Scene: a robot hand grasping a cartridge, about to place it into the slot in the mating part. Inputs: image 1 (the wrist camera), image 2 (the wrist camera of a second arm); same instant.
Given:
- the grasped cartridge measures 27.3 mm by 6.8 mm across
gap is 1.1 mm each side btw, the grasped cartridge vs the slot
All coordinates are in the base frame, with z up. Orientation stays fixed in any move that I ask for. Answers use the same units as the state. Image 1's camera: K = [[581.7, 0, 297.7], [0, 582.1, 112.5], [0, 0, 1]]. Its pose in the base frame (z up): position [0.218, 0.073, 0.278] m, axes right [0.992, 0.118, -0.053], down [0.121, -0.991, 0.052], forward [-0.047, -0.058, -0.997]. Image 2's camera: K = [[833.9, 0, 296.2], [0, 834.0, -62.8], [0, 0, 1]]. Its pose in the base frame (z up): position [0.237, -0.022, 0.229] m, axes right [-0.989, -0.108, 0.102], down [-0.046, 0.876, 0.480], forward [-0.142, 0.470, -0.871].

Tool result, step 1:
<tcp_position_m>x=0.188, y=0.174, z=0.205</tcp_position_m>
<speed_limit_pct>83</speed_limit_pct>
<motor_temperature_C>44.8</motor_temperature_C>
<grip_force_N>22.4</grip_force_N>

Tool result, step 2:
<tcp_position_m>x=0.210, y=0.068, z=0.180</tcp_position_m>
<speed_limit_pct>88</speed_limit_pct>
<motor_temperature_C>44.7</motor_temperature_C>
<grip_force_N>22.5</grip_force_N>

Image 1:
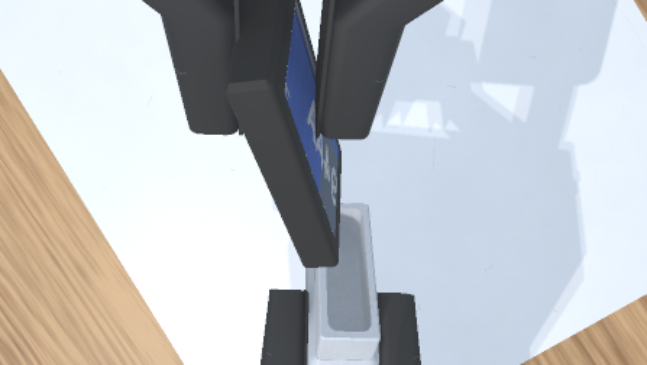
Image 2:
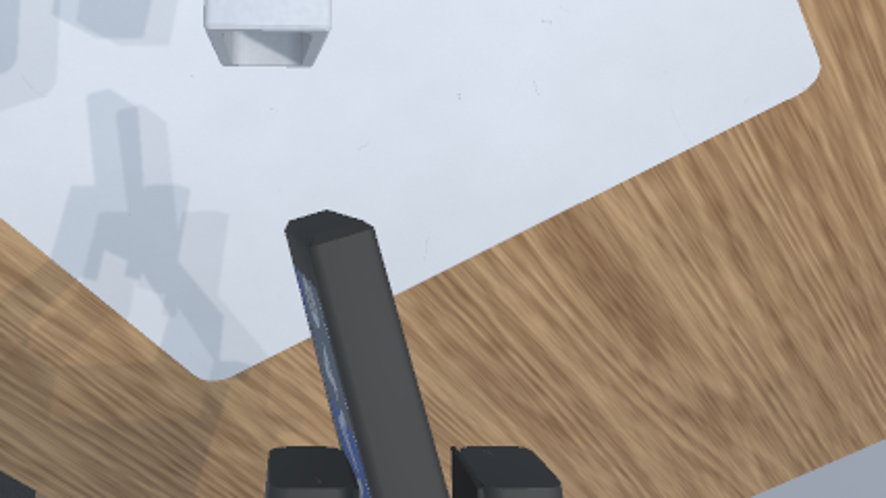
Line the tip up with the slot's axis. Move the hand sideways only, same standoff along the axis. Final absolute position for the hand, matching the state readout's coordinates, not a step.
x=0.217, y=0.067, z=0.181
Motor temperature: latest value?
44.7 C
